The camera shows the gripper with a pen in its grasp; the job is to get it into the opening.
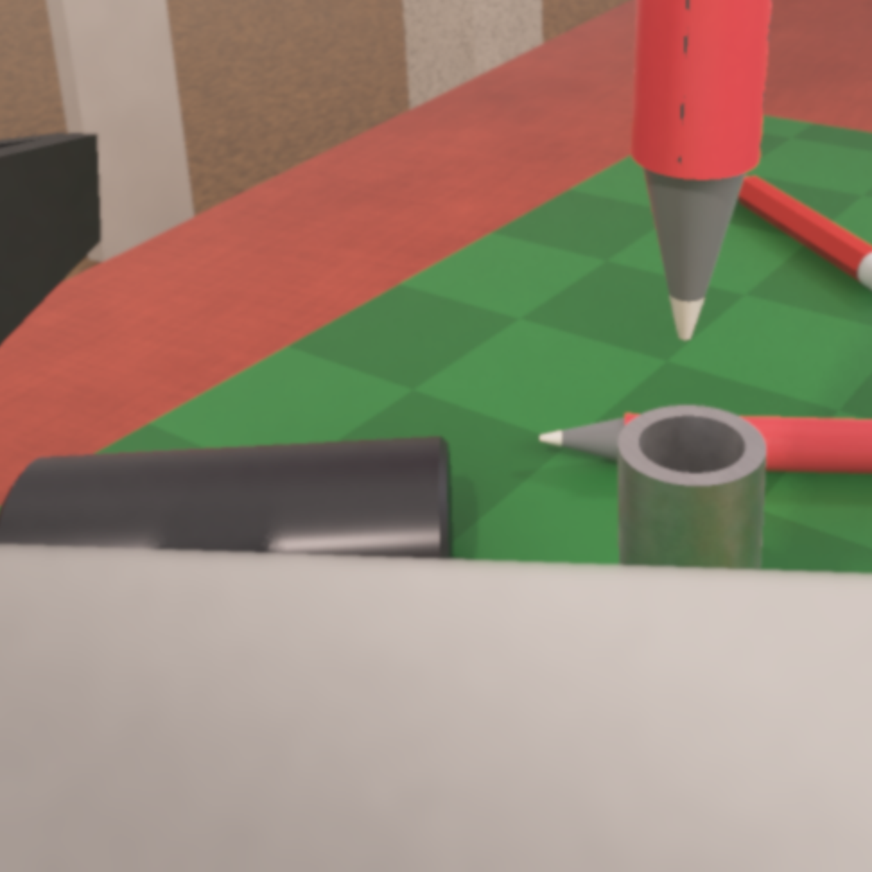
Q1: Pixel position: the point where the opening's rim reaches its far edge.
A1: (692, 415)
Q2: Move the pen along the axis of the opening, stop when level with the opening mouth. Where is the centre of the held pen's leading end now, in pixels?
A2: (678, 696)
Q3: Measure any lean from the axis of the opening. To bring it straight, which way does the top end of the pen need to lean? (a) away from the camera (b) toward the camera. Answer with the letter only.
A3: a
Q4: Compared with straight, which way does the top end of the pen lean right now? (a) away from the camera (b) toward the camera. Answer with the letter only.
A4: b
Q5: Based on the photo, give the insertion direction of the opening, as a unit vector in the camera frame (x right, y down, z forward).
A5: [0.03, 0.94, 0.35]
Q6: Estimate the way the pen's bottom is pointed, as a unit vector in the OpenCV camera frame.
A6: [0.00, 0.92, 0.39]
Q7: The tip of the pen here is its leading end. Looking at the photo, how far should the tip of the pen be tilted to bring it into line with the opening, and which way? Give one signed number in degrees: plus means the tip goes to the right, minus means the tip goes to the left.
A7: 2°
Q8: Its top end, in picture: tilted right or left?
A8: right
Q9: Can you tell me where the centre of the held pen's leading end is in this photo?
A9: (684, 336)
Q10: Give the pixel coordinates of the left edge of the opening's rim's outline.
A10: (638, 440)
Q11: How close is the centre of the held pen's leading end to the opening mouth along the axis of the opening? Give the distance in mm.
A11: 36.5 mm
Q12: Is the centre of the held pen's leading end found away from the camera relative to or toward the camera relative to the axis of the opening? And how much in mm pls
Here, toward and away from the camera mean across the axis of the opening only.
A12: toward, 42.5 mm
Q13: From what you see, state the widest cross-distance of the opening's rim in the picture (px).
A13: 107 px
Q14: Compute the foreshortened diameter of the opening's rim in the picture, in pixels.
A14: 57 px
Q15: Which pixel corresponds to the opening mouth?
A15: (691, 443)
